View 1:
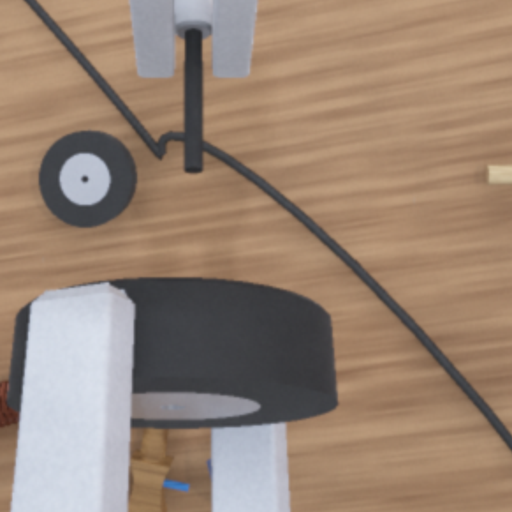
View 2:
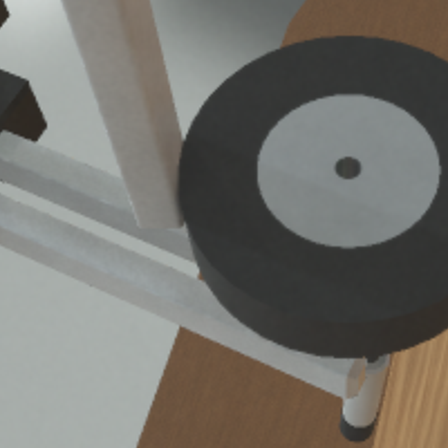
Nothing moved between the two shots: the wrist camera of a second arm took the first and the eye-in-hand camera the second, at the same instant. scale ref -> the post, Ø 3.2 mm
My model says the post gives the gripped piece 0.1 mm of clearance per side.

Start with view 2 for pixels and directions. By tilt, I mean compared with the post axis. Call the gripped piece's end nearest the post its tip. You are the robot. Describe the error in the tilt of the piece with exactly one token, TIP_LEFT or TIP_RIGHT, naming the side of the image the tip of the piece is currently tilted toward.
TIP_RIGHT
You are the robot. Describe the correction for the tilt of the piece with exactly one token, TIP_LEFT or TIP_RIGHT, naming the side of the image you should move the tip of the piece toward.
TIP_LEFT
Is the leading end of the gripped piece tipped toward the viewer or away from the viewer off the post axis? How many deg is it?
1 degree toward
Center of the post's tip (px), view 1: (193, 170)
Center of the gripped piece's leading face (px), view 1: (174, 320)
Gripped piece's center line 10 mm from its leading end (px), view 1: (173, 394)
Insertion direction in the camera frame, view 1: [0.00, -0.90, 0.44]
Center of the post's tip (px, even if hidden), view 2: (382, 294)
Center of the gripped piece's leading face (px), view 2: (348, 214)
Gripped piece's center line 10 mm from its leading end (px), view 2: (348, 175)
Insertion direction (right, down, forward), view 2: [-0.03, 0.45, 0.89]
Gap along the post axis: 25 mm
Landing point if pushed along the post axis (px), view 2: (339, 291)
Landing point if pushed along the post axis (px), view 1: (175, 156)
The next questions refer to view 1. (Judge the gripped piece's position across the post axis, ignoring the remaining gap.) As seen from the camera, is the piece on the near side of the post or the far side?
near
